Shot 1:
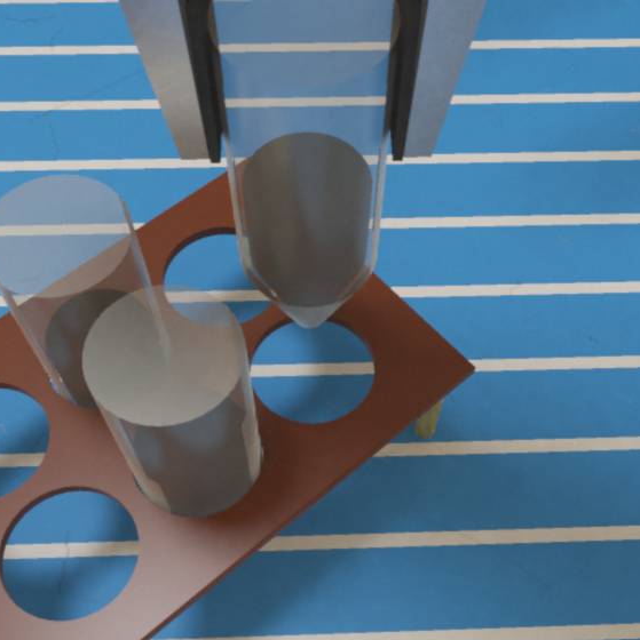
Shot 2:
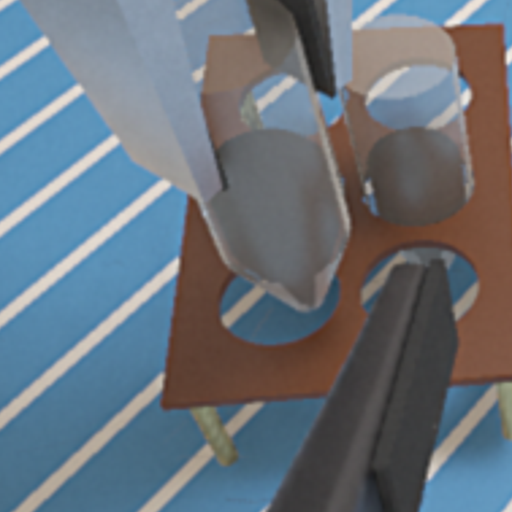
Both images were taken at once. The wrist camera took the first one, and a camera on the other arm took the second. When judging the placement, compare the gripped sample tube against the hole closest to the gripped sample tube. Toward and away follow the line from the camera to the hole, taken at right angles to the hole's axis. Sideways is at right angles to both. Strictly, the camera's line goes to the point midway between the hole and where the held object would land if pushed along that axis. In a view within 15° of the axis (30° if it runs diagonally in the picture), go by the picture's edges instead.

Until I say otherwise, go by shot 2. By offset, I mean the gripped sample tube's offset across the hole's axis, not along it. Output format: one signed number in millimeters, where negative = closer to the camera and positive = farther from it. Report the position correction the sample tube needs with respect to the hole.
8

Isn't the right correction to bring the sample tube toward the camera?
No

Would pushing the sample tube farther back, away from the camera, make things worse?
No

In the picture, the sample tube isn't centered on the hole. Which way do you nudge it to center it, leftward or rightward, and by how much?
Leftward, 6 mm
